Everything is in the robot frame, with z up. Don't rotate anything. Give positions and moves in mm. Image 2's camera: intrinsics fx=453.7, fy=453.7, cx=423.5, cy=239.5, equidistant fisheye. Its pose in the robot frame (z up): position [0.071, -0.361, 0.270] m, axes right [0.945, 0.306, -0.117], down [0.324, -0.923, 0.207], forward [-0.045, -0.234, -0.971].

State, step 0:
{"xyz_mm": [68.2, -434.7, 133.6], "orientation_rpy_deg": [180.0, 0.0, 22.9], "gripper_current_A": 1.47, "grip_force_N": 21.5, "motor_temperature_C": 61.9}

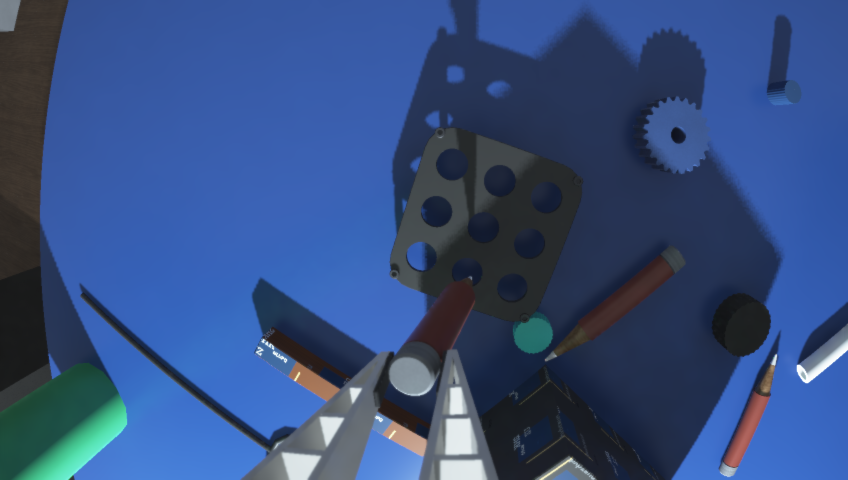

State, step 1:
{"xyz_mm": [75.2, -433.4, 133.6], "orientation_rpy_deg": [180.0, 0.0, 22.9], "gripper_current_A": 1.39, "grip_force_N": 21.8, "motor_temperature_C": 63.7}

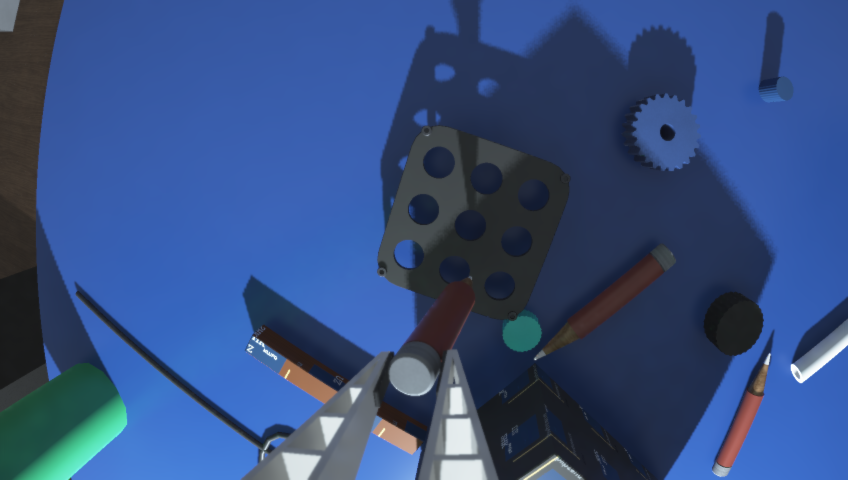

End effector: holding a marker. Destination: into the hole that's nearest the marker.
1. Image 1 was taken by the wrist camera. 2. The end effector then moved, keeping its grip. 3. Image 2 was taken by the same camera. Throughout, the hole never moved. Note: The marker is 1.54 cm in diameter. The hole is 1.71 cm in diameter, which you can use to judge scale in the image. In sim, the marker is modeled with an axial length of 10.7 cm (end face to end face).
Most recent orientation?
[180.0, 0.0, 22.9]
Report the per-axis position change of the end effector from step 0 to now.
[7.0, 1.3, 0.0]
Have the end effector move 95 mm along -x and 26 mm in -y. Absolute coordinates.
[-19.8, -459.4, 133.6]
